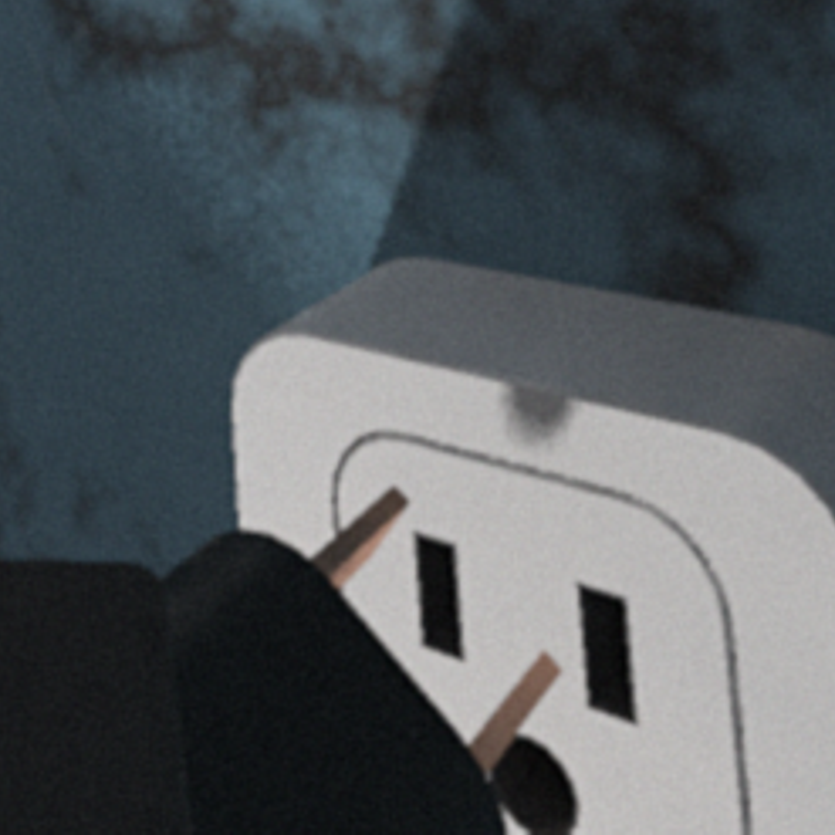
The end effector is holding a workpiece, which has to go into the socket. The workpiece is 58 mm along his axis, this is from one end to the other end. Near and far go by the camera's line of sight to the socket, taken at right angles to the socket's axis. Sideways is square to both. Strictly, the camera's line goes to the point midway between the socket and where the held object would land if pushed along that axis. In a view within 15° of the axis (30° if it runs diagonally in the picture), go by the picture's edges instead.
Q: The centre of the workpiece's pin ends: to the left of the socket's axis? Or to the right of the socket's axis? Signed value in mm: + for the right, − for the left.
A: -6.7
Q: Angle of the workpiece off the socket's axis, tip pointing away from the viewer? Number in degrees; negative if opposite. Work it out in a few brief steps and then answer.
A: If it were straight, the workpiece would be seen about 40° from end-on
It's seen about 40° from end-on
Its rear end leans 40 - 40 = 0°
So: 0
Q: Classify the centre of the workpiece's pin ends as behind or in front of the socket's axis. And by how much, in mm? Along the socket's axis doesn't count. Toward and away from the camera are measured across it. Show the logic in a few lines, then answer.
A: Tip at (417, 649), socket at (525, 698)
Gap along the axis ≈ 9.4 mm
Pushed straight in, it lands at (474, 588)
Its miss has a component of 33.7 px toward the viewer
Scale that way ≈ 11.2 px/mm
Offset = 33.7 / 11.2 = 3.0 mm
So: In front, 3.0 mm
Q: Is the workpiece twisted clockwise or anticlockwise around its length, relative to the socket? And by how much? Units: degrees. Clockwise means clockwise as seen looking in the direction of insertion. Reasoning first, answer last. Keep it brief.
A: Across its tip, its midline runs from (341, 559) to (500, 746)
Matched to the socket, that would run from (327, 615) to (515, 685)
So it's rolled about 37° clockwise
So: Clockwise, 37°
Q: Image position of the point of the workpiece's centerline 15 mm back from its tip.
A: (307, 770)
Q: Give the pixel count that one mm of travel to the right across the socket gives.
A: 17.2
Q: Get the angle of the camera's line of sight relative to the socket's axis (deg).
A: 38°
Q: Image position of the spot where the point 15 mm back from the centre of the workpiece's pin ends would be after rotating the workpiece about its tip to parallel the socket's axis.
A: (307, 768)
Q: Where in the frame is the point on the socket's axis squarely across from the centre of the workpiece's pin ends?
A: (471, 769)
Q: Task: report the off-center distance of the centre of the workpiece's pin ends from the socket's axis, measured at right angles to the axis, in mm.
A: 7.4 mm
